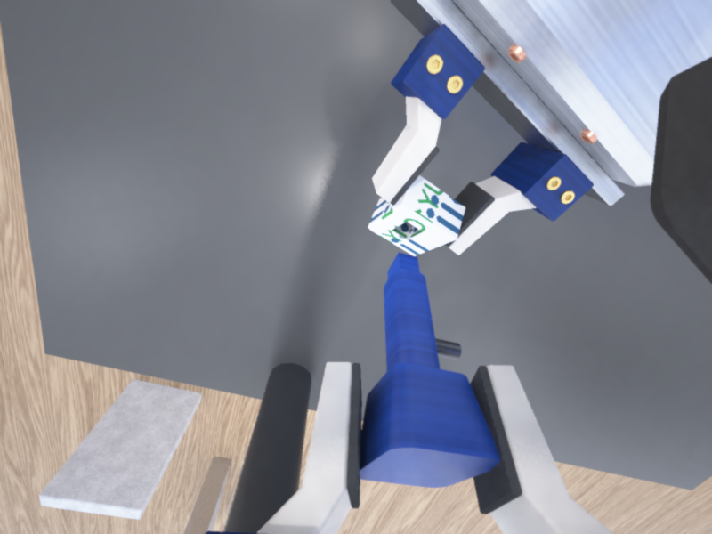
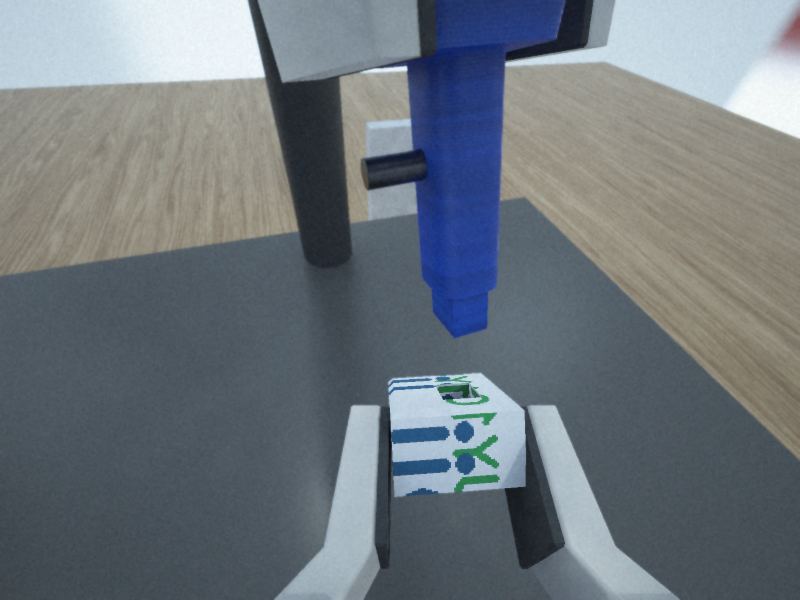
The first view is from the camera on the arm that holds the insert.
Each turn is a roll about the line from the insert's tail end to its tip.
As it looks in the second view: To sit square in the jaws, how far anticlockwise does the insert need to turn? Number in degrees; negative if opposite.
20
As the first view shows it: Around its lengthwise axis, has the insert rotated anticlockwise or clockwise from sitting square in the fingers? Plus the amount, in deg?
clockwise, 20 deg
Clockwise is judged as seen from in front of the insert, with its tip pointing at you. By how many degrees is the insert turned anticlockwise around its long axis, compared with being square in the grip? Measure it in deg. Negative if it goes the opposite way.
20
